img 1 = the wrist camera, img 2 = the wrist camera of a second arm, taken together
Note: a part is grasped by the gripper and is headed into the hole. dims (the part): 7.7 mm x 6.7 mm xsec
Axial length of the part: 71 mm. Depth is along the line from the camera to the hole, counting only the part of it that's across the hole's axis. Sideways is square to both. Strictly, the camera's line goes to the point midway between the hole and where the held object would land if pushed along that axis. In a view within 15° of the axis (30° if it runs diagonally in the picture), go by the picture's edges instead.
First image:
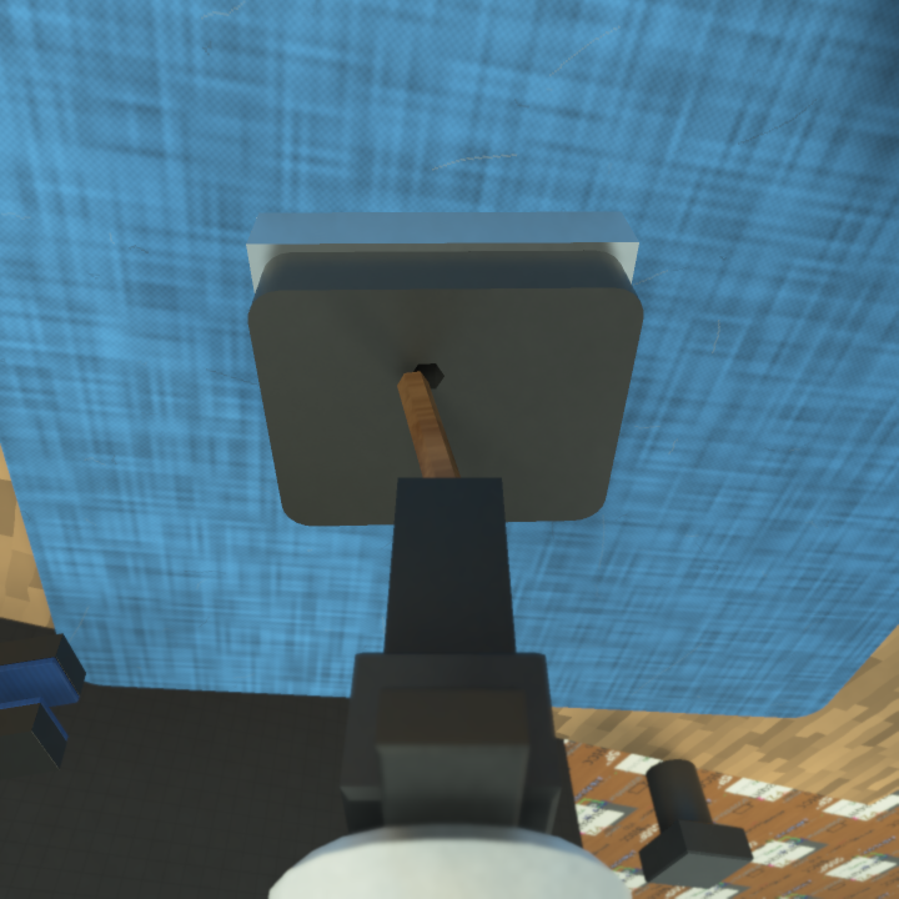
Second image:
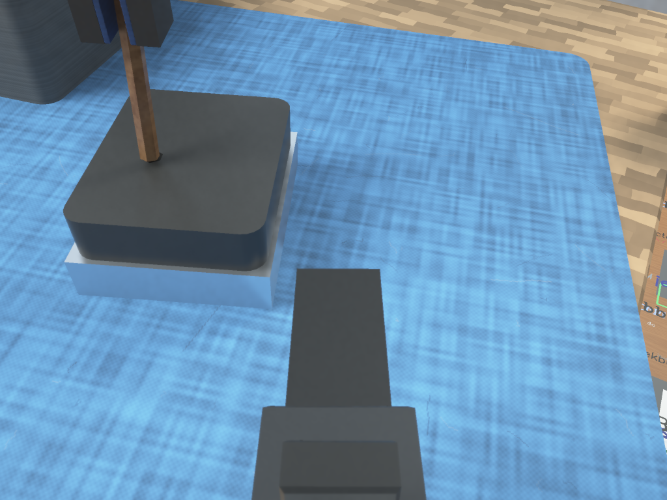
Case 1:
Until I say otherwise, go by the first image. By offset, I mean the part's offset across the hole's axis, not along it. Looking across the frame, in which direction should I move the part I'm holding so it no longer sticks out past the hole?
To the right.

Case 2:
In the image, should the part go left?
No

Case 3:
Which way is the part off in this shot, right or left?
It's off to the left.

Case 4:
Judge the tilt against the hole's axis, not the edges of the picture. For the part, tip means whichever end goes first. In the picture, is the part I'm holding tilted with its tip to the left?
Yes
